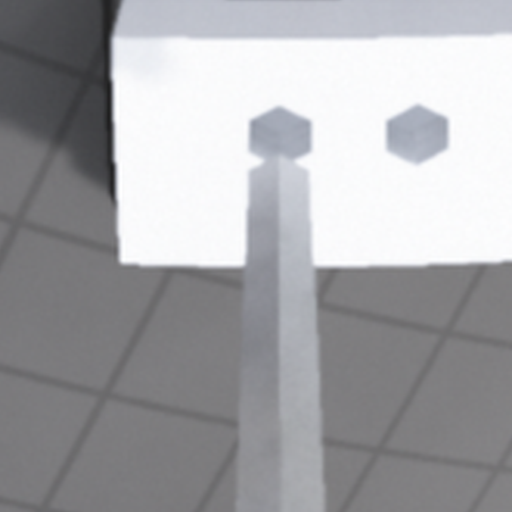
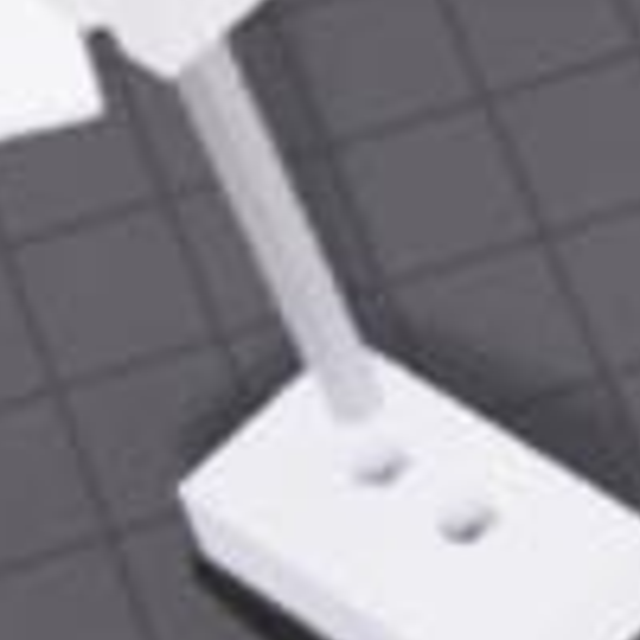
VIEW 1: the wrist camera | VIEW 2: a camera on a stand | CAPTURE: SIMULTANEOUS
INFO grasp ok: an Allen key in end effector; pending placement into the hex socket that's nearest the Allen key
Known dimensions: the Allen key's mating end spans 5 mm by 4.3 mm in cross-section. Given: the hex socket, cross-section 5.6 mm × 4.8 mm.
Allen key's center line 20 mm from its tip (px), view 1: (279, 357)
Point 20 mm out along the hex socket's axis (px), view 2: (318, 299)
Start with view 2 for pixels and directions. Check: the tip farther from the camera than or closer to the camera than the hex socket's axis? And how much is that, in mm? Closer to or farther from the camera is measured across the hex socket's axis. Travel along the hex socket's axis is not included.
0 mm
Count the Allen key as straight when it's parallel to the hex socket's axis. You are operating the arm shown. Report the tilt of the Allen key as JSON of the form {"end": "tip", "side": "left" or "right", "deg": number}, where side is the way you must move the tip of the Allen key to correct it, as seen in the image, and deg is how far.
{"end": "tip", "side": "left", "deg": 3}
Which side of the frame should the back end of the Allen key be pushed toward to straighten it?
Right
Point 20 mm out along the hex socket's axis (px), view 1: (279, 279)
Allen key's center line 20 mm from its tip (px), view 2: (285, 247)
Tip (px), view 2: (357, 405)
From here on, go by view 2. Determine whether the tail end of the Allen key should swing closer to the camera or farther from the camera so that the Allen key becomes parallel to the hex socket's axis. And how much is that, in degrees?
2° farther
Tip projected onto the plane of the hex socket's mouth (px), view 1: (279, 136)
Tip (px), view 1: (278, 182)
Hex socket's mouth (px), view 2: (379, 463)
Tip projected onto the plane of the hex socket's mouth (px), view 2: (379, 462)
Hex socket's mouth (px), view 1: (279, 136)
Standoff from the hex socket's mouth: 7 mm
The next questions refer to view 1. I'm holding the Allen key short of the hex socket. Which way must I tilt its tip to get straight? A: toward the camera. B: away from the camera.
B
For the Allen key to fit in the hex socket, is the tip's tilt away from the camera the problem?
No
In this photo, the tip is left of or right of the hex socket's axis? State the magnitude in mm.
0 mm
